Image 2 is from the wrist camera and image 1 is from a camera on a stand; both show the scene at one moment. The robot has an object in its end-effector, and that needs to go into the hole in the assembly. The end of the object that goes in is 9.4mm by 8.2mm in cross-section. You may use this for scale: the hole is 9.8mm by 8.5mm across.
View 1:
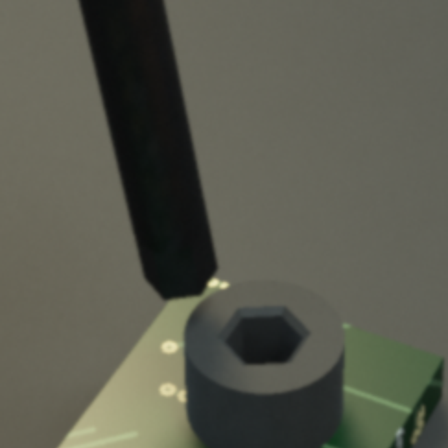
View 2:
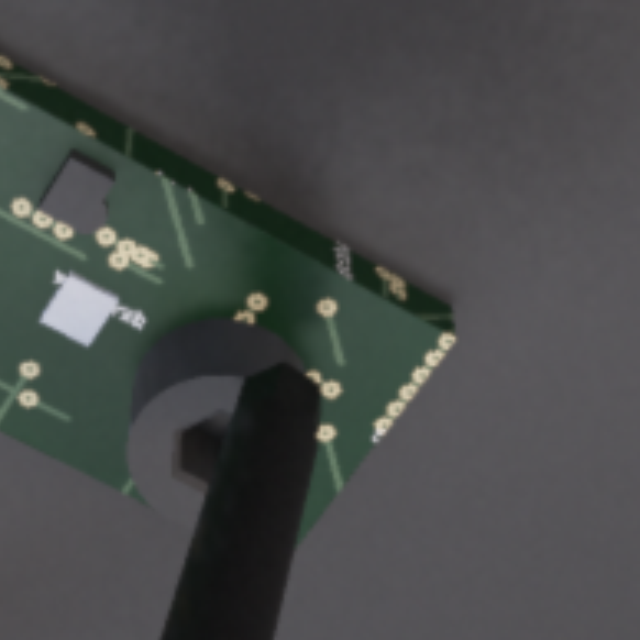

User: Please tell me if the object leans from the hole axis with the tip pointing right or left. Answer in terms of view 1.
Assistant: right
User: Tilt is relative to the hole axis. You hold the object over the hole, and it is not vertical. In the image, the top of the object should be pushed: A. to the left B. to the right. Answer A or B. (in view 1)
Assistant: B
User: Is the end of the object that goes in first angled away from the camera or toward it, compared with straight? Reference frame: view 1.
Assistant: away
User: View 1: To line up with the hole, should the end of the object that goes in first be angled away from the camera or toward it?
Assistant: toward
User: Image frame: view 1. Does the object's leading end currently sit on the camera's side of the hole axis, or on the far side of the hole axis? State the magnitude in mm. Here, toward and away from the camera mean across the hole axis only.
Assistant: far side, 6.0 mm
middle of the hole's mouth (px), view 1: [264, 335]
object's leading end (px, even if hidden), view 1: [181, 276]
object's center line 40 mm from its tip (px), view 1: [132, 49]
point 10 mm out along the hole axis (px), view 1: [263, 275]
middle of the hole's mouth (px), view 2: [219, 455]
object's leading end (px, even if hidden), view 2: [282, 400]
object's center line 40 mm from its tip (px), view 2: [233, 580]
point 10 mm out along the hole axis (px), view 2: [218, 507]
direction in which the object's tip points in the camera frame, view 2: [0.13, -0.46, 0.88]
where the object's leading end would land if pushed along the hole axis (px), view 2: [282, 378]
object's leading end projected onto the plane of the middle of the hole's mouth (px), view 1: [182, 302]
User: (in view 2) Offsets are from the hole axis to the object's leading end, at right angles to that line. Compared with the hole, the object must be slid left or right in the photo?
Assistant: Left
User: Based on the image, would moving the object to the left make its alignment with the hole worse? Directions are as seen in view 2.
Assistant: No
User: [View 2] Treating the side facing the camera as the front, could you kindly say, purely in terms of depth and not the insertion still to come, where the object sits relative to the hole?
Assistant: In front of it
